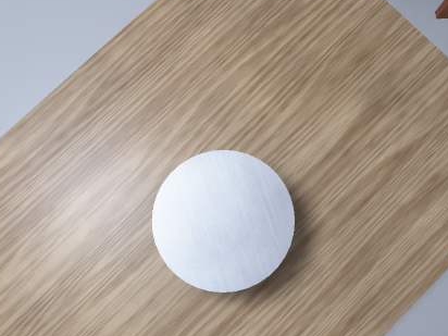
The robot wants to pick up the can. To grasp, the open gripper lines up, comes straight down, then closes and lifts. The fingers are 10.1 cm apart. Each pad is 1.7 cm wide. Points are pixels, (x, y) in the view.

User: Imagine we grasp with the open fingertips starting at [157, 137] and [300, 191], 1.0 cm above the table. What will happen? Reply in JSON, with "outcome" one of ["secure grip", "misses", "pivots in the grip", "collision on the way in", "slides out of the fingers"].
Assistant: {"outcome": "slides out of the fingers"}
